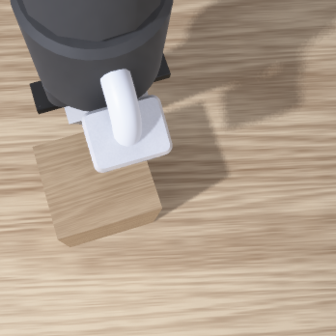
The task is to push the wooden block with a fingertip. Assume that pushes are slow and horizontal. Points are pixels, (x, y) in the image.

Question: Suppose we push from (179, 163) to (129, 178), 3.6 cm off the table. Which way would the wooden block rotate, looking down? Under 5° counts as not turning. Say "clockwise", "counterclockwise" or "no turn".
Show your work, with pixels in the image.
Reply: In the image, it goes mostly left.
The center of mass is at (98, 188).
The push's line passes through the center of mass.
Pushing left, through the center of mass, slides it with almost no turn.
Answer: no turn
